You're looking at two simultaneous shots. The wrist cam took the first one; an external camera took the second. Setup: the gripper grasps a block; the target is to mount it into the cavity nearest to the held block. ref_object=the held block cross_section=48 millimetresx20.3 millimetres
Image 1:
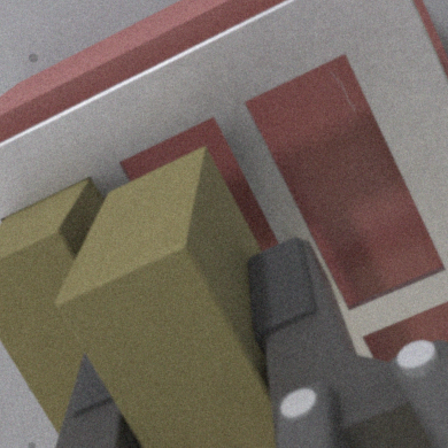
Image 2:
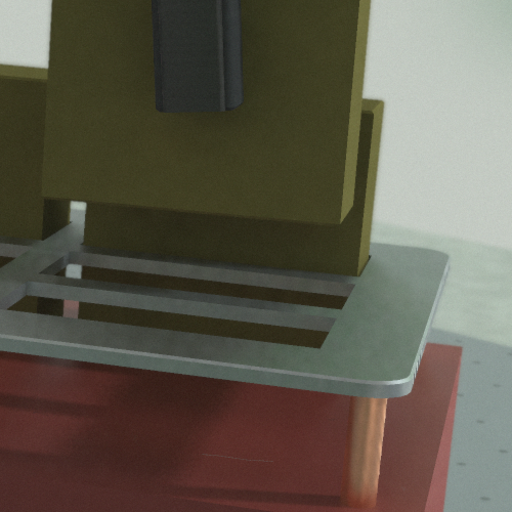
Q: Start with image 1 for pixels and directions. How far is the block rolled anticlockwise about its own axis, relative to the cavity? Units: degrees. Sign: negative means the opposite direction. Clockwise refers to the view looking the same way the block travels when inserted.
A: 0.3
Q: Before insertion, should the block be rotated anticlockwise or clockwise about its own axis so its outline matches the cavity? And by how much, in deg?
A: clockwise, 0.3°
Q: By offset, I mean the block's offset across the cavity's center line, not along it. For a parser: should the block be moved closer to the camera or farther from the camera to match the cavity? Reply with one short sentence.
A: It should be moved closer to the camera.
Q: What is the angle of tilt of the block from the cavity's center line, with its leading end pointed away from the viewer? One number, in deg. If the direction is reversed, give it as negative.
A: -0.7
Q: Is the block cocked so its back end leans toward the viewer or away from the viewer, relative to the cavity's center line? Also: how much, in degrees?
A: away, 0.7°
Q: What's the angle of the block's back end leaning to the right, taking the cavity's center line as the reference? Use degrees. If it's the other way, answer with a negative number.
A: 0.4
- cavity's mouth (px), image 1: (221, 244)
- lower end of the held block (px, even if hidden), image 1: (216, 276)
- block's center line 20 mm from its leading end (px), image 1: (210, 325)
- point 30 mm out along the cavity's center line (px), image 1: (213, 309)
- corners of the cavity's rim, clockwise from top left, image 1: (118, 162), (213, 116), (320, 323), (228, 361)
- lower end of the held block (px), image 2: (199, 203)
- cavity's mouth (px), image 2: (199, 279)
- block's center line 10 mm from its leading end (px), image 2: (203, 142)
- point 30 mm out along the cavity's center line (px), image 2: (215, 96)
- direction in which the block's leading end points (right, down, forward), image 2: [-0.06, 0.97, 0.22]
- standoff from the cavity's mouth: 0.012 m
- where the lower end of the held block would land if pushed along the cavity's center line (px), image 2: (193, 276)
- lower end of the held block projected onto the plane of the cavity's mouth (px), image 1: (219, 251)
